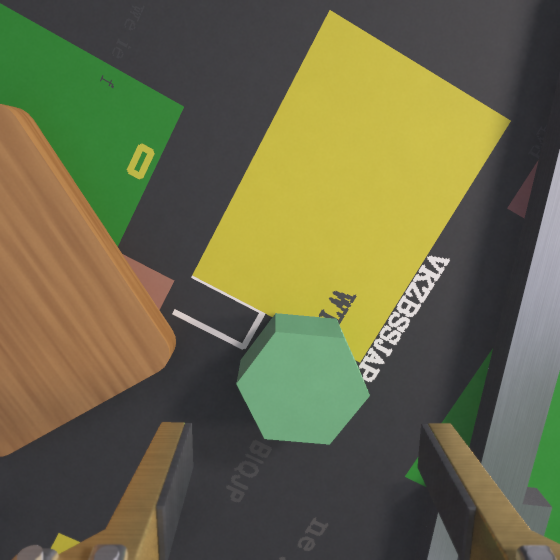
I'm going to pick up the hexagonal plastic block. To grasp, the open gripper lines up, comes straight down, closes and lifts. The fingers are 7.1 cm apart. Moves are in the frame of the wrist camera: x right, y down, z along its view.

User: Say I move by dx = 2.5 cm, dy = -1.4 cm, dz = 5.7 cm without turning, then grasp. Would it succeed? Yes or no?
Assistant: No
